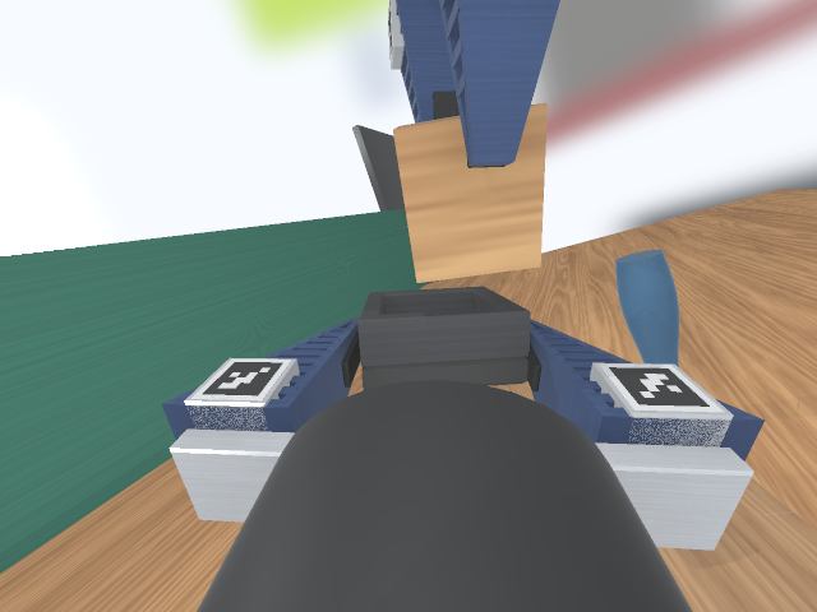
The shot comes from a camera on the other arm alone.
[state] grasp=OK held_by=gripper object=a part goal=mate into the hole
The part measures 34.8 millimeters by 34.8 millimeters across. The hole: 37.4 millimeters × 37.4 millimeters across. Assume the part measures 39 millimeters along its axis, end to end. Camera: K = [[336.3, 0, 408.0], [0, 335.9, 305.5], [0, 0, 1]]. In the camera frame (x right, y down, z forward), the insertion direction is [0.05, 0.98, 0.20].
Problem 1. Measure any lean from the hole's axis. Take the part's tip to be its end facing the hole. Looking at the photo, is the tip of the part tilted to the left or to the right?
To the right.
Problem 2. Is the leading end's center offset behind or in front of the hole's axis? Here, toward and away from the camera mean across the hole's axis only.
in front
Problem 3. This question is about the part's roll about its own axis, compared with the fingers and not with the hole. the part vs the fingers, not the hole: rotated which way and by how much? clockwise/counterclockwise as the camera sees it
clockwise, 9°
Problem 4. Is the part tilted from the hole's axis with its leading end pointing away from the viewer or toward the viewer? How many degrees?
away, 18°
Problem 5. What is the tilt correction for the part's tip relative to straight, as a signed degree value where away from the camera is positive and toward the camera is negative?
-18°
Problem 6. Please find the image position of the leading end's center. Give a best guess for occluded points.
[469, 253]
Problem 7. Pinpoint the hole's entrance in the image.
[434, 299]
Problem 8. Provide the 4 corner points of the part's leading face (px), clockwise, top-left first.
[416, 243], [509, 230], [540, 266], [416, 283]
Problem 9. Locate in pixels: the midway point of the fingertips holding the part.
[464, 181]
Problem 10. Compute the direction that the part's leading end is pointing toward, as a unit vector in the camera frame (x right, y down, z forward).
[0.15, 0.86, 0.48]
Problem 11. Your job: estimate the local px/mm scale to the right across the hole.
2.7
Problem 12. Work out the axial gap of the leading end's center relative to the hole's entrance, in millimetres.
16.9 mm
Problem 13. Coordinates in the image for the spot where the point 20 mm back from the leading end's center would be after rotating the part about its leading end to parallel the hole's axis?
[468, 189]
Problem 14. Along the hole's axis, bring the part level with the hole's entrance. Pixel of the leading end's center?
[469, 303]
